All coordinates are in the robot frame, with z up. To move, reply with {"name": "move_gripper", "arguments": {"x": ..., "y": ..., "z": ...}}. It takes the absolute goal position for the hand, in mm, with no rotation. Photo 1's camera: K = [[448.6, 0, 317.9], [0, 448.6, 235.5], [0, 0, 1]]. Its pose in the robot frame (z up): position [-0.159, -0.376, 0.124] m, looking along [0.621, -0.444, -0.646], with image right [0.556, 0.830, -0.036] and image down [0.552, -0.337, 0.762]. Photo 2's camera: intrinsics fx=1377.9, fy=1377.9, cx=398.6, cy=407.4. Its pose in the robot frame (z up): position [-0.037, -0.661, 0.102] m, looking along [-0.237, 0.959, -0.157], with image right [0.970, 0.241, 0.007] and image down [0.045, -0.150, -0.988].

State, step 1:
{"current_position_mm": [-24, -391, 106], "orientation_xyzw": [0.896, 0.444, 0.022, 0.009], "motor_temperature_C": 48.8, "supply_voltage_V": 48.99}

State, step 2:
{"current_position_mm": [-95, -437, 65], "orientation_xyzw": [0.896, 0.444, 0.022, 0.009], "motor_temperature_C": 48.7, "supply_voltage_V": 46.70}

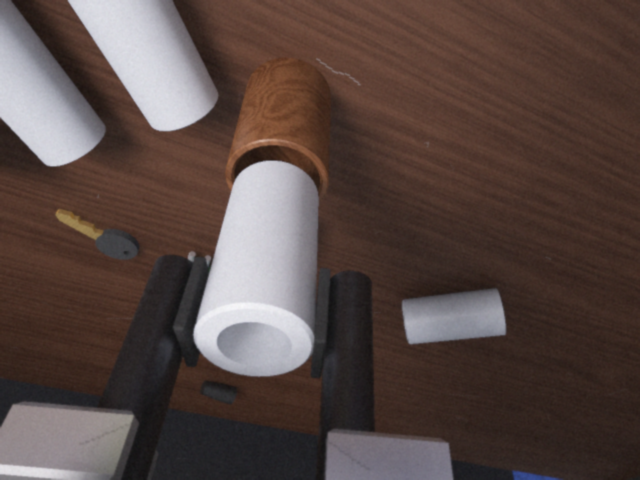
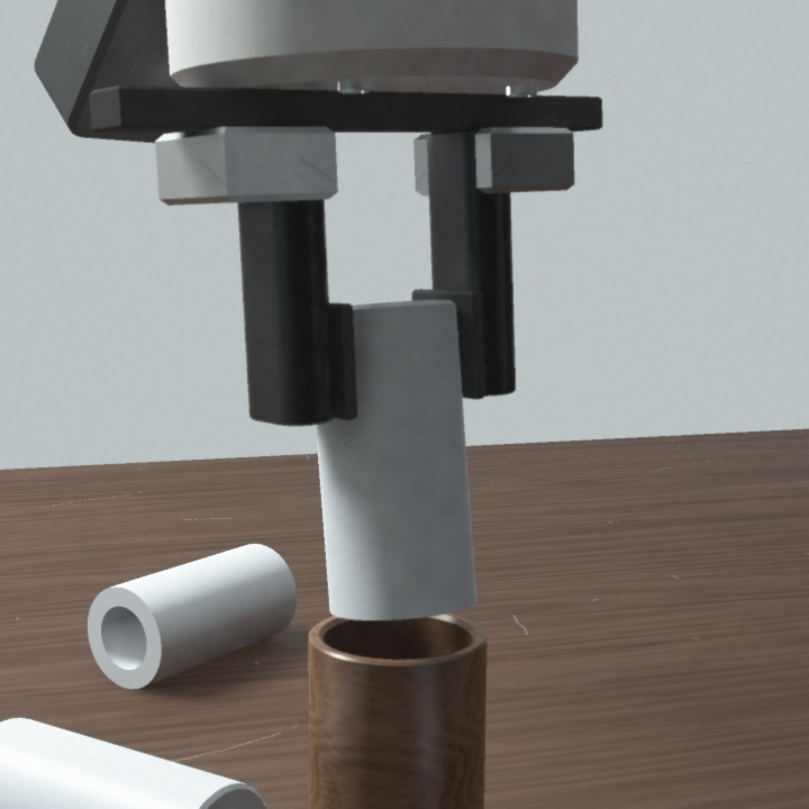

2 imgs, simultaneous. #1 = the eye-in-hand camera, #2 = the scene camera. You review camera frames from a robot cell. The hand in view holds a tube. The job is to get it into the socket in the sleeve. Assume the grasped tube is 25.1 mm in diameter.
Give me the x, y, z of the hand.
[-95, -437, 65]
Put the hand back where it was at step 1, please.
{"name": "move_gripper", "arguments": {"x": -24, "y": -391, "z": 106}}
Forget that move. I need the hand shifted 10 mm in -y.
{"name": "move_gripper", "arguments": {"x": -95, "y": -447, "z": 65}}
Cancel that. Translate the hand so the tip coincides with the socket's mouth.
{"name": "move_gripper", "arguments": {"x": -96, "y": -436, "z": 60}}
